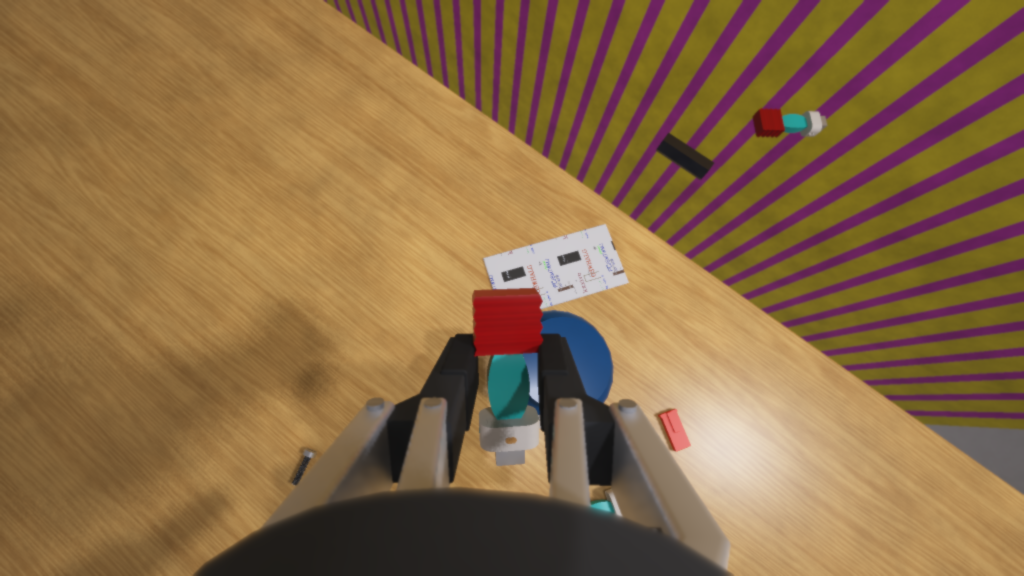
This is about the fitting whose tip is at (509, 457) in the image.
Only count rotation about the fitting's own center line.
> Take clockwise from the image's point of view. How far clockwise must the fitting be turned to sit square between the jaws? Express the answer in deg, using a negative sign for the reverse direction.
8
